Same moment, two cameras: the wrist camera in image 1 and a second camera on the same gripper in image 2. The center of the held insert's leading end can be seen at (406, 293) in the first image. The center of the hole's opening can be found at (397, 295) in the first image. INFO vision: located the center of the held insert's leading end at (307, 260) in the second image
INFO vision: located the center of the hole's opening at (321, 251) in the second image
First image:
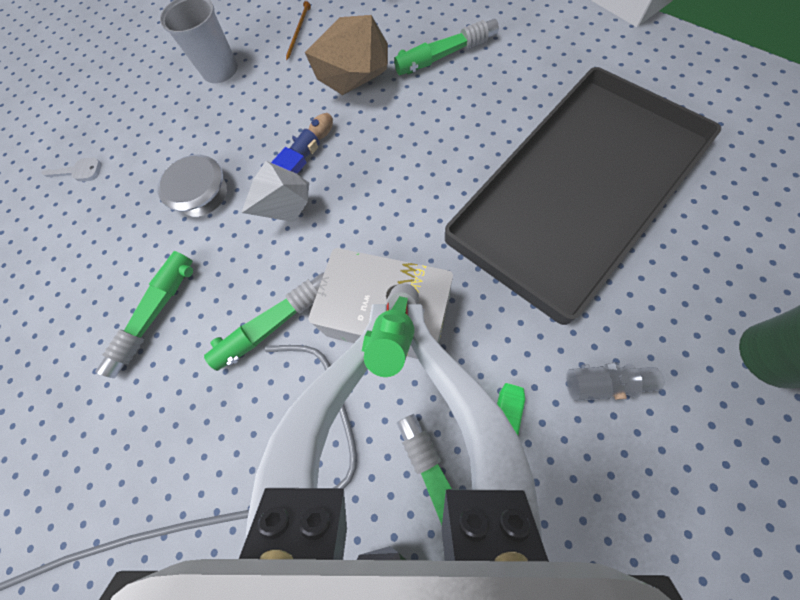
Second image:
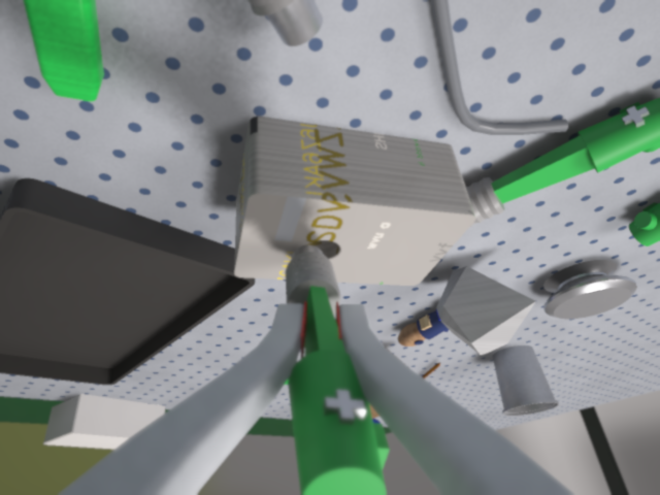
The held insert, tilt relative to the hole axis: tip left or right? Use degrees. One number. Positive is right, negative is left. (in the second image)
-2
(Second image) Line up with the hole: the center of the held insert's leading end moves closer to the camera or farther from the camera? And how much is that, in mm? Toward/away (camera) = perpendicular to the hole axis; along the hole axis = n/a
0 mm
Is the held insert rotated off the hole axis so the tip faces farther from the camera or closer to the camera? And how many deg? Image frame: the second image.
34° farther
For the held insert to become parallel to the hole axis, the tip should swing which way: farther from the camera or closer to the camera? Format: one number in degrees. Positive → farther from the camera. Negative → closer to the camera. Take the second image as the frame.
-34
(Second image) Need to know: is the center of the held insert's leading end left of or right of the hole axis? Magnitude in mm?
5 mm left
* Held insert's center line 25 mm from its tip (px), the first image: (402, 304)
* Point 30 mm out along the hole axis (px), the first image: (392, 273)
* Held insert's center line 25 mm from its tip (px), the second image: (313, 295)
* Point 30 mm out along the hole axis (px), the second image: (329, 332)
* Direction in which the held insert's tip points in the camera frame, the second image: [-0.11, -0.39, 0.91]
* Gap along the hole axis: 3 mm
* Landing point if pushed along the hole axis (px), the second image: (307, 252)
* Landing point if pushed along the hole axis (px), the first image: (406, 295)
